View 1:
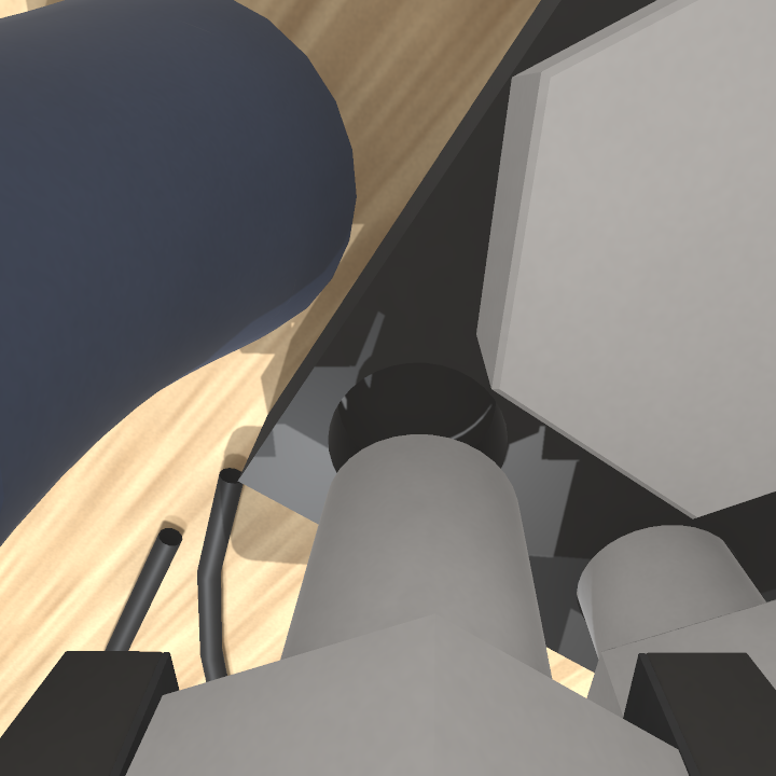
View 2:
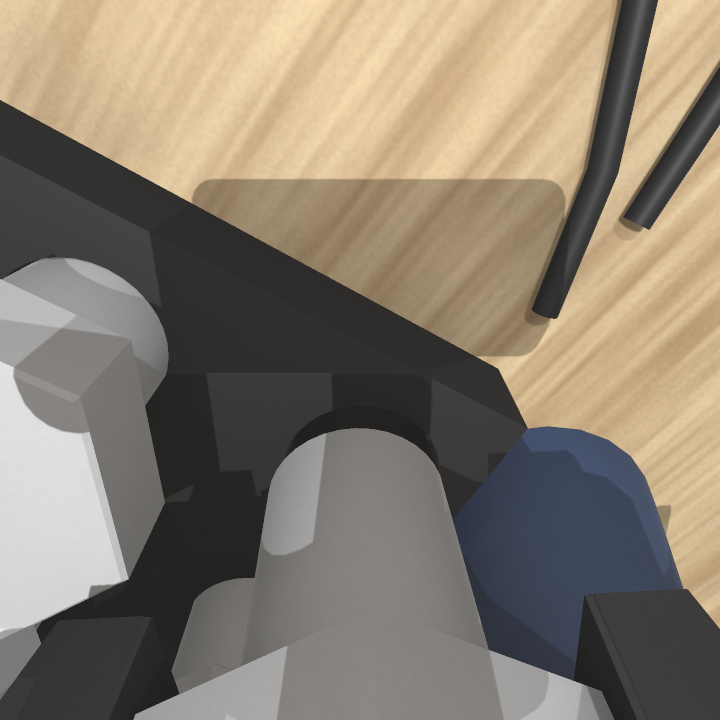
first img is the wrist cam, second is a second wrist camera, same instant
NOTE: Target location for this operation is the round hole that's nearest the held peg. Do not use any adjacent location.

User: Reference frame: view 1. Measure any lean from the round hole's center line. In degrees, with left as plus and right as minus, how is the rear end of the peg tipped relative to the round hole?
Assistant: +2°

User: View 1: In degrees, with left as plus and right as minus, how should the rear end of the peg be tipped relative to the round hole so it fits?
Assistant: -2°

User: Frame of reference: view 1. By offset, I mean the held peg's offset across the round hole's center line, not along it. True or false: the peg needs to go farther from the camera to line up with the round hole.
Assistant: False
